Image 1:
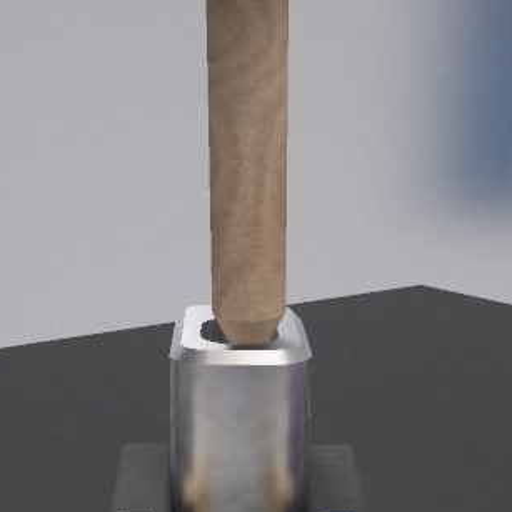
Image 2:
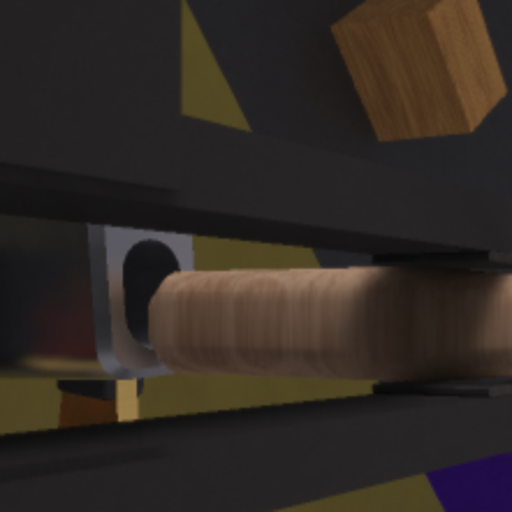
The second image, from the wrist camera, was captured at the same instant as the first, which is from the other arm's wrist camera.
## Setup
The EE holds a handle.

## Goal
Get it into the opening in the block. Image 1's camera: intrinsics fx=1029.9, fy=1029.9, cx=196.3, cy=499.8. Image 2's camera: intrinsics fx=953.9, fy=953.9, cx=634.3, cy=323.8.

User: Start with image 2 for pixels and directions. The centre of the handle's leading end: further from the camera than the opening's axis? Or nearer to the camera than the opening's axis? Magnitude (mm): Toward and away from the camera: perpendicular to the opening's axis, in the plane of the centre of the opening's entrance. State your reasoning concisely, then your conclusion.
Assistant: Image 2: leading end at [164, 322], opening at [154, 294]
Image 1: leading end at [249, 335], opening at [239, 330]
Let g be the gap along the axis, d the offset away from image 2's camera, and s the offset downward in image 2
s ≈ 4.5 mm
In image 2 it looks 1.2 mm out along the axis: 0.68 g + 0.74 d - 0.01 s = 1.2
In image 1 it looks -0.8 mm out along the axis: 0.97 g - 0.23 s = -0.8
Solving: g = 0.2 mm, d = 1.5 mm
So: 1.5 mm further

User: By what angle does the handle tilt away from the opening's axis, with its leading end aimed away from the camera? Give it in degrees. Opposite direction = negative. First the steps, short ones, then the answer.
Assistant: If it were straight, the handle would be seen about 43° from end-on
It's seen about 42° from end-on
Its rear end leans 43 - 42 = 1° nearer to the camera, so its leading end points further from the camera
So: 1

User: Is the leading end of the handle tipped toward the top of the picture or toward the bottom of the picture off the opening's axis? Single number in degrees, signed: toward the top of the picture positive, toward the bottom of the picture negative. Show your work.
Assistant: Leading end at [164, 322]
50 mm back along its center line: [433, 324]
If it were straight, that would be at [438, 316]
The difference has a component of 7.3 px toward the bottom of the picture
At about 7.24 px/mm, that's 7.3 / 7.24 = 1.0 mm
Its rear end leans asin(1.0 / 50) = 1° that way, so its leading end points toward the top of the picture
So: 1

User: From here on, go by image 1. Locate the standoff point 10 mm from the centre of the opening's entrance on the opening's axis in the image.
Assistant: [240, 258]

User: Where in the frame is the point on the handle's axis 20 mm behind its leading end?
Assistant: [248, 185]

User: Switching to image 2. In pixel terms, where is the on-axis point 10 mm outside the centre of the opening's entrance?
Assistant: [203, 292]

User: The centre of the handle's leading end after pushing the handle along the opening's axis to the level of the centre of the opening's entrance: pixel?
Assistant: [162, 322]

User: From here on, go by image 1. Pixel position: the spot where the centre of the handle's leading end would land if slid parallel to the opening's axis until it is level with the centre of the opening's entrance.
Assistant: [249, 337]
